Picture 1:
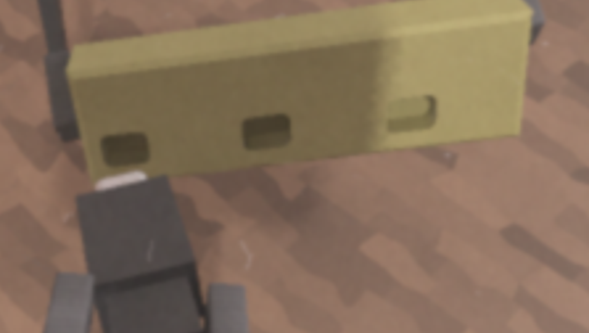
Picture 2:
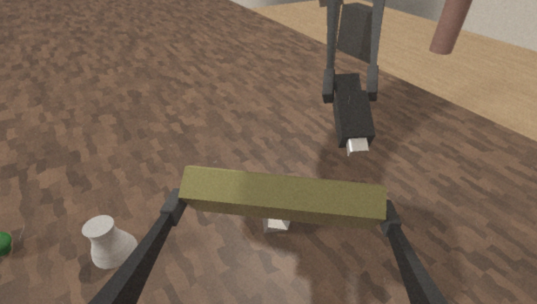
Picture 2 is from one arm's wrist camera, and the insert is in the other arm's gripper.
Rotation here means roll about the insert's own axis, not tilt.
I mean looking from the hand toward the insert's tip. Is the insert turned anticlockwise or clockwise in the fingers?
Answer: Anticlockwise
